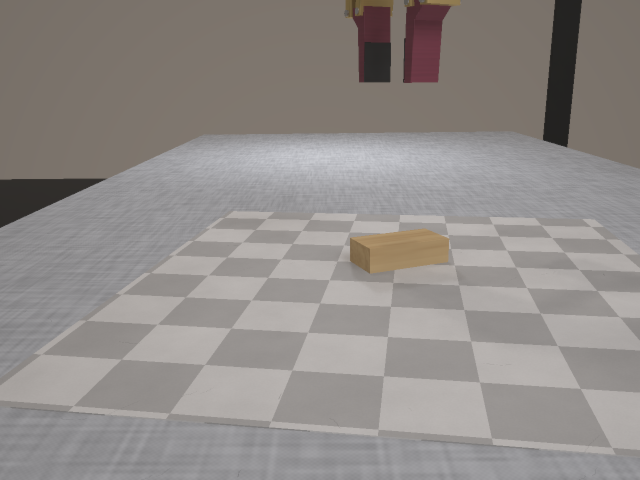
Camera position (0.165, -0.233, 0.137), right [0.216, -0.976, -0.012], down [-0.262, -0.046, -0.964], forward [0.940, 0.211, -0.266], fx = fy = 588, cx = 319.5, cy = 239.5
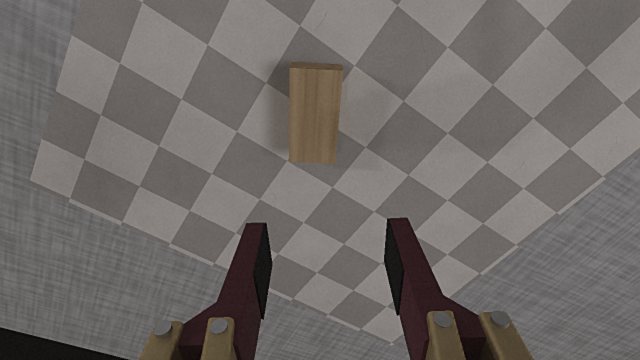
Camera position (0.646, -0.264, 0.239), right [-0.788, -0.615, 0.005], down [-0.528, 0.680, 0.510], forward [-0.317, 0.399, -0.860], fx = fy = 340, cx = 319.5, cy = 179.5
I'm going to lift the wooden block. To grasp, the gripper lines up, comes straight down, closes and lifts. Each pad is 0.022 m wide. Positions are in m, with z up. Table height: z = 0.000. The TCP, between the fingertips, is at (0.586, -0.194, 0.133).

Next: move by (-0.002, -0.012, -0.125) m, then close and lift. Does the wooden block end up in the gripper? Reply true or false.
false

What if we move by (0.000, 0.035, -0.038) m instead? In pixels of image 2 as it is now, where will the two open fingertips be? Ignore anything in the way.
(243, 235) and (329, 232)

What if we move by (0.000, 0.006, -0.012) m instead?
(265, 233) and (371, 230)

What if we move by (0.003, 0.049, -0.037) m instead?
(223, 249) and (308, 247)

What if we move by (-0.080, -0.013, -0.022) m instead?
(416, 271) and (507, 268)
